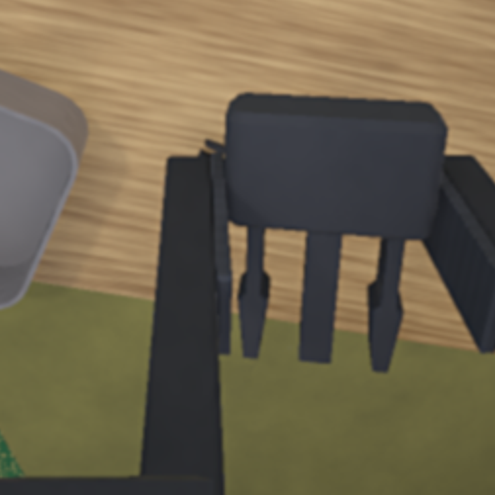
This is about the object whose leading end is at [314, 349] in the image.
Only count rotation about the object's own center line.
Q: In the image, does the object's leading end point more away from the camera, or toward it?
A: Away

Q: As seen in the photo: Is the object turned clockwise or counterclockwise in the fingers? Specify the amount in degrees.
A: 9° clockwise

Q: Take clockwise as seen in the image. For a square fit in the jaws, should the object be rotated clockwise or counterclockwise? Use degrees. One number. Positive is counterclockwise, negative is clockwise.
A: 9
